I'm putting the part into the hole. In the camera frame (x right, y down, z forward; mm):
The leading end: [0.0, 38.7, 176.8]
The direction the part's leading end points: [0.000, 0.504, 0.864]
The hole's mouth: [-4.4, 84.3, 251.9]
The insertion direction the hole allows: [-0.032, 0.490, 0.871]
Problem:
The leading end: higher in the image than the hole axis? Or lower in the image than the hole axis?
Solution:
higher

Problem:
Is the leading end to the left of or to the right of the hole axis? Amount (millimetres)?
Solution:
right, 2 mm

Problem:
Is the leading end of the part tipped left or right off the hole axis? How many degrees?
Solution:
right, 2°

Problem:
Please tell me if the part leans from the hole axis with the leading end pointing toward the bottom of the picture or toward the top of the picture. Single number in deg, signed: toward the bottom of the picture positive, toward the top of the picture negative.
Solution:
+1
